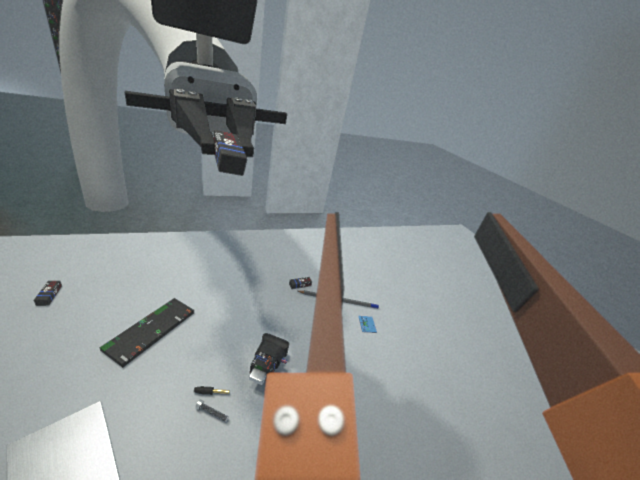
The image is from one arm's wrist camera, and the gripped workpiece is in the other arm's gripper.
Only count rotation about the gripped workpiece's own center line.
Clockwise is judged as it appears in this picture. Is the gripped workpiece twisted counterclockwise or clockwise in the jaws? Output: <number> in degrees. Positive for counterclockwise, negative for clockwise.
-8.4
